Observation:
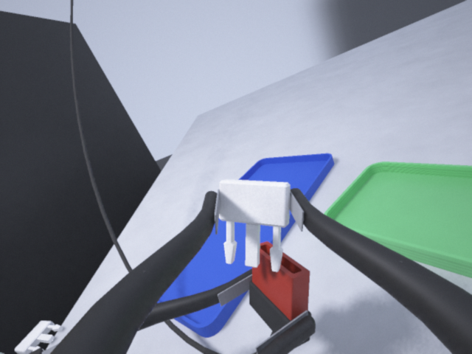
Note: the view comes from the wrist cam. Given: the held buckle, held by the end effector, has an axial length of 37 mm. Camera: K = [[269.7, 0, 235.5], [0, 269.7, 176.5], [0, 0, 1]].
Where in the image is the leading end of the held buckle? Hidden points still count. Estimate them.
(252, 265)
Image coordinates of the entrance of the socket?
(278, 257)
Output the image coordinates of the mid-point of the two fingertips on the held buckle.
(252, 196)
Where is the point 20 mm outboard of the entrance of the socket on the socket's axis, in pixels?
(279, 216)
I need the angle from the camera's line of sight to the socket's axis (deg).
59.8°
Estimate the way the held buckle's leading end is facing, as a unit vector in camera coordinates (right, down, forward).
[-0.01, 0.99, 0.10]
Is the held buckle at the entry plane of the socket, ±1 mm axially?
yes
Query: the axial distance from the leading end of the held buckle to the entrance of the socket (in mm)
1 mm
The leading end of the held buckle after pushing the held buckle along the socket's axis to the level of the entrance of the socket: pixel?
(252, 266)
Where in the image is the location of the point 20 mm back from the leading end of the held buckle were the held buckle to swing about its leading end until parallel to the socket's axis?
(252, 222)
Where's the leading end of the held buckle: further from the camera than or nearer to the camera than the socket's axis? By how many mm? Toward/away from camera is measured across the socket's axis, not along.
nearer, 9 mm
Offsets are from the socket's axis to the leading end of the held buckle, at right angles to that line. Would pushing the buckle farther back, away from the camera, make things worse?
No
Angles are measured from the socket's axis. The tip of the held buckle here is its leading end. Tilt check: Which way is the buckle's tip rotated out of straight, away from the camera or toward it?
The tip is rotated 8.1° toward the camera.
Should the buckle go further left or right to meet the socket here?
right
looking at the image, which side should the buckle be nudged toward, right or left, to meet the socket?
right
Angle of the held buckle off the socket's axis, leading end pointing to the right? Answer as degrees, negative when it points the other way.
-0.8
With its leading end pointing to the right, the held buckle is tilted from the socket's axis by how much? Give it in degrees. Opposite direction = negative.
-0.8
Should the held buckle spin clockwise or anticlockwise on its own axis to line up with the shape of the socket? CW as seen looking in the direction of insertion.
clockwise
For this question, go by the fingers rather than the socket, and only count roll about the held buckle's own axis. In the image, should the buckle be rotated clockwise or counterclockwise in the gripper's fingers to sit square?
counterclockwise
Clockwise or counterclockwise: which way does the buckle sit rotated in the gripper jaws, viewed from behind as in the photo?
Clockwise
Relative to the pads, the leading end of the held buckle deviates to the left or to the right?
left
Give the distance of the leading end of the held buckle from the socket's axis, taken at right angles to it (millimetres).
14 mm
